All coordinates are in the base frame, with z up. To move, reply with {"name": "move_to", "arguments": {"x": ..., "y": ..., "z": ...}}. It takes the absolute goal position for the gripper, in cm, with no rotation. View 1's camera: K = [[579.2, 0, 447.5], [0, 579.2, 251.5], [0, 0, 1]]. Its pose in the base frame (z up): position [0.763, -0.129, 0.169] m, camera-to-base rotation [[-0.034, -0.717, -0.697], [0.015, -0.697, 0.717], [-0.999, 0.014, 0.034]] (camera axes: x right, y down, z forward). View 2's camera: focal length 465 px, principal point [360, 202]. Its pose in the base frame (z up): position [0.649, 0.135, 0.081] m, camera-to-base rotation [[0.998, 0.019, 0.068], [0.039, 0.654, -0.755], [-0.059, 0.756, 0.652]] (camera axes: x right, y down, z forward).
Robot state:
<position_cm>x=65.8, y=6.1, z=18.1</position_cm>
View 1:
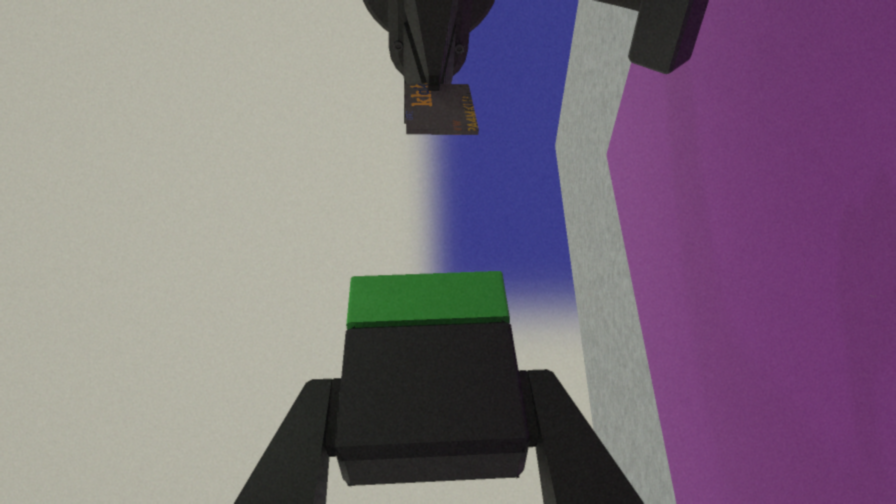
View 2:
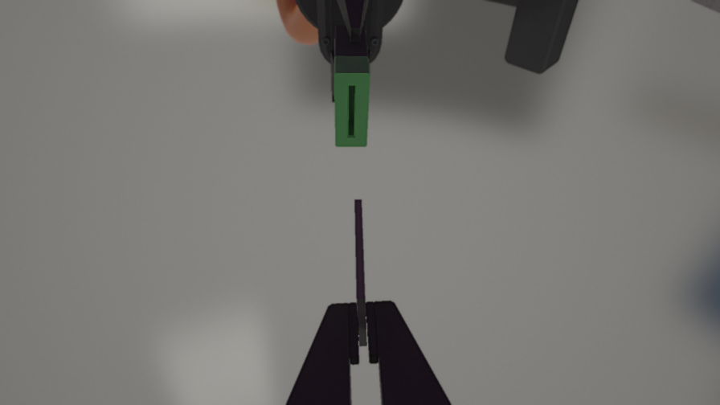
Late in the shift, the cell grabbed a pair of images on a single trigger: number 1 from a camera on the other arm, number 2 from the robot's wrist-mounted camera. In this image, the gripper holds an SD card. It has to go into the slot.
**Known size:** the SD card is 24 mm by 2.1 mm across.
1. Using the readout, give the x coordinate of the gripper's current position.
65.8 cm
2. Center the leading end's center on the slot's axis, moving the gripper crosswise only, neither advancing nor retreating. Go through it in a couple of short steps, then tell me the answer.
Now at x=65.8, y=6.1, z=18.1
Move by x=0.0, y=0.0, z=0.7
x: 65.8 + 0.0 = 65.8
y: 6.1 + 0.0 = 6.1
z: 18.1 + 0.7 = 18.8
Answer: {"name": "move_to", "arguments": {"x": 65.8, "y": 6.1, "z": 18.8}}
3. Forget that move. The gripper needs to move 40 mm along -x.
{"name": "move_to", "arguments": {"x": 61.8, "y": 6.1, "z": 18.1}}
